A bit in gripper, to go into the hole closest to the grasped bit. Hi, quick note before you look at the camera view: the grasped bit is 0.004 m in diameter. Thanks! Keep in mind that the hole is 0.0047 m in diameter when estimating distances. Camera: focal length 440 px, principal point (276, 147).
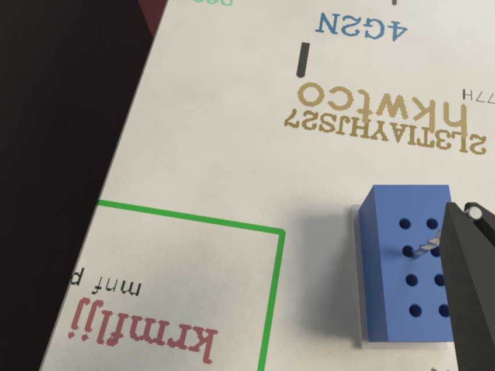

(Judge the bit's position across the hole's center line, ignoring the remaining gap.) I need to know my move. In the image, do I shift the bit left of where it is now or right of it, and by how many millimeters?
Left of it, 2 mm
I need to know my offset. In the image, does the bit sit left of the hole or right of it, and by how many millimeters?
Right of it, 2 mm
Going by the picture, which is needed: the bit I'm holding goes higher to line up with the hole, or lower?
higher
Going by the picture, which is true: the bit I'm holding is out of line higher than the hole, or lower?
lower
